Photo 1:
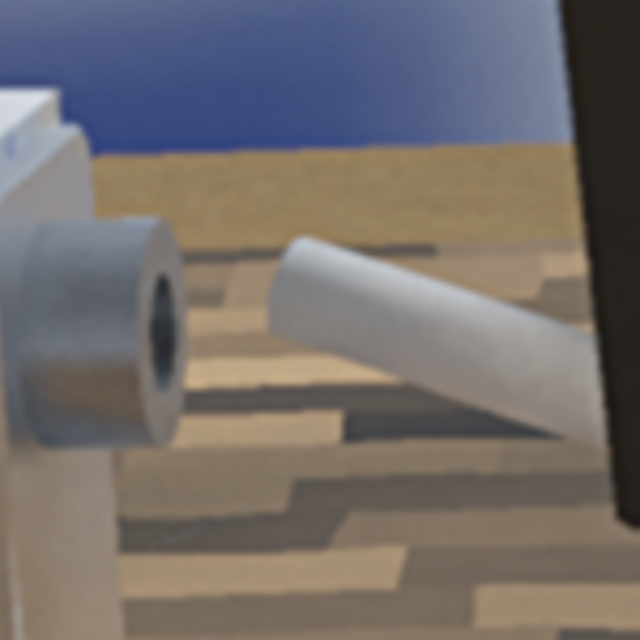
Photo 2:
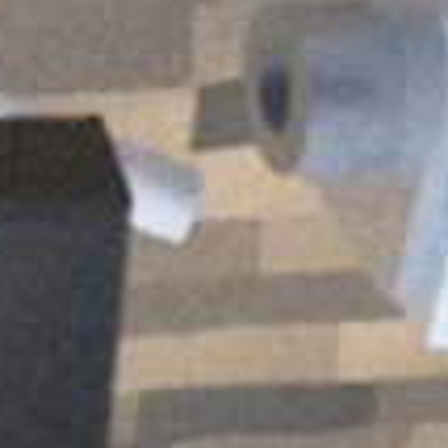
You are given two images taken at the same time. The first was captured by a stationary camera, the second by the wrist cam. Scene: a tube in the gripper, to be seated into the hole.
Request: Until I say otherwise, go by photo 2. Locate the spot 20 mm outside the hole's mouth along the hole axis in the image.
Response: (141, 89)

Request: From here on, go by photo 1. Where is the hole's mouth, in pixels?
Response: (163, 333)

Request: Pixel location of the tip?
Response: (290, 287)

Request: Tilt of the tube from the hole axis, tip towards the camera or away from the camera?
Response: Away

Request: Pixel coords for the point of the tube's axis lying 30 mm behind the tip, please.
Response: (519, 365)

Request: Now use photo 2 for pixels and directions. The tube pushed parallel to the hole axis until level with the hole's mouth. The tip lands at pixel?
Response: (254, 203)

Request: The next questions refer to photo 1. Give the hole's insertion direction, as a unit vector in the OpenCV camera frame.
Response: [-0.99, 0.01, 0.14]

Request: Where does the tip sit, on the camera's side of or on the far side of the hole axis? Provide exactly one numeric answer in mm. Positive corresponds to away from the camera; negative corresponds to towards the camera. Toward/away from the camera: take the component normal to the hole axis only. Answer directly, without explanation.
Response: 21.2

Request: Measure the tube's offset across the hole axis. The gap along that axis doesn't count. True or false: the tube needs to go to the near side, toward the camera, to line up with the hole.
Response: True

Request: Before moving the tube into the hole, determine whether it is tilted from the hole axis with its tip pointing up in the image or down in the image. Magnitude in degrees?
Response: Up, 18 deg

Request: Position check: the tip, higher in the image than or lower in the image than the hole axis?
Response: Higher

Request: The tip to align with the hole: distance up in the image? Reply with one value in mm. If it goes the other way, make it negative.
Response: -5.2

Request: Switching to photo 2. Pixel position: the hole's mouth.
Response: (273, 87)

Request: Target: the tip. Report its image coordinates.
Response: (187, 204)

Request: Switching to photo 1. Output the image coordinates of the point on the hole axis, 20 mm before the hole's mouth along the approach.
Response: (338, 331)

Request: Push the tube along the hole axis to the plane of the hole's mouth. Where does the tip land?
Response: (202, 288)

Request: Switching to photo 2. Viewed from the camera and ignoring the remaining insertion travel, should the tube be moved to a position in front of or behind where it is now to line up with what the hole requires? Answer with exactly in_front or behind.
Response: in_front

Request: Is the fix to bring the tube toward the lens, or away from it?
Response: Toward the lens, 12.8 mm.
